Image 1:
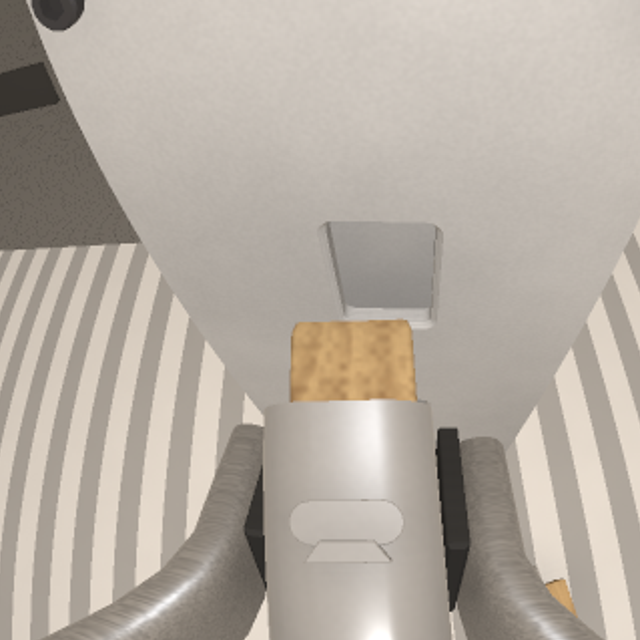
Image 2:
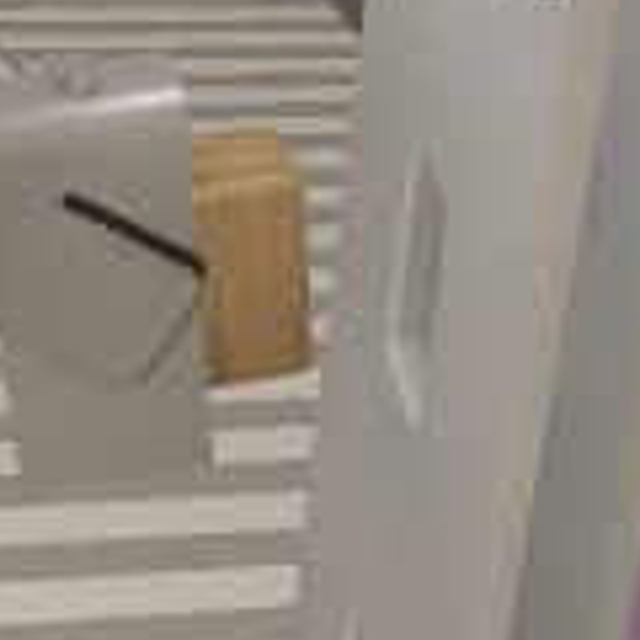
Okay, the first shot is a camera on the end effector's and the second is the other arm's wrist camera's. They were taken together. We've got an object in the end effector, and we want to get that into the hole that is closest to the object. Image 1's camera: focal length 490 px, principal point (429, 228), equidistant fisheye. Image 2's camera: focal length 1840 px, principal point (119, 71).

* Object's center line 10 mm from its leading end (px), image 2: (209, 260)
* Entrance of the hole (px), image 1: (383, 283)
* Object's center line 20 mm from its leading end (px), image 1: (363, 495)
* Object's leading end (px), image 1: (357, 353)
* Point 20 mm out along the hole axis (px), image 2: (243, 280)
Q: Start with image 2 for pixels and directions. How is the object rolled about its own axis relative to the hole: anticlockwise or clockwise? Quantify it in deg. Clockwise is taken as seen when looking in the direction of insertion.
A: Clockwise, 2°
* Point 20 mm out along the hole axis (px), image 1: (376, 400)
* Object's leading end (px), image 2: (293, 247)
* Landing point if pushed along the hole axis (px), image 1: (364, 273)
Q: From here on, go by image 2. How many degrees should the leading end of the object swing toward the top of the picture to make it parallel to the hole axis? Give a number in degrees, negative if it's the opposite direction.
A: -10
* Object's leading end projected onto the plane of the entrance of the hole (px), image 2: (411, 249)
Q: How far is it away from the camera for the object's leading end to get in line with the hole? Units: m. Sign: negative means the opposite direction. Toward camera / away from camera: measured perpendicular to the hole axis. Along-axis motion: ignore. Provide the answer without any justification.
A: -0.0012
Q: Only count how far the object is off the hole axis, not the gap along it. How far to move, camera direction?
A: 1.2 mm toward the camera.
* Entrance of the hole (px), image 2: (413, 282)
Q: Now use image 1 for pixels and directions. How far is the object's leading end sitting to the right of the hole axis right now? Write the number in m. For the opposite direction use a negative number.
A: -0.0032
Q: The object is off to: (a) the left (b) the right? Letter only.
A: a
